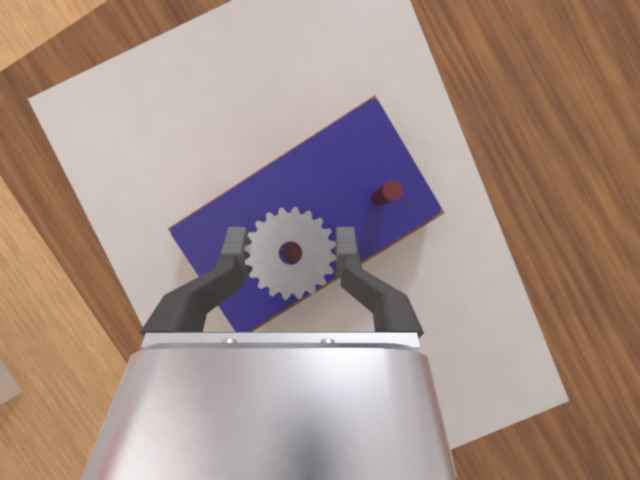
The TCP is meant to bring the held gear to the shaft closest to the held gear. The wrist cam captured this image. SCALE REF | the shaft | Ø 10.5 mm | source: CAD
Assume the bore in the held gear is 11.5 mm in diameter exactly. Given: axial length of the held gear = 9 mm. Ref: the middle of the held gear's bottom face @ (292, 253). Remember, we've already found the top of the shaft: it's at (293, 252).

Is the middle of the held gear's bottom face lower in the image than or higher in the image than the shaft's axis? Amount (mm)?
Higher, 0.2 mm
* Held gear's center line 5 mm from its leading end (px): (291, 253)
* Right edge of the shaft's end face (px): (303, 252)
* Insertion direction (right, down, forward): [0.00, -0.07, 1.00]
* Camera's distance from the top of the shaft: 13.9 cm
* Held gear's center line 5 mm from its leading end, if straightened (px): (291, 254)
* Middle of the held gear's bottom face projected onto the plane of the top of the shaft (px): (293, 252)
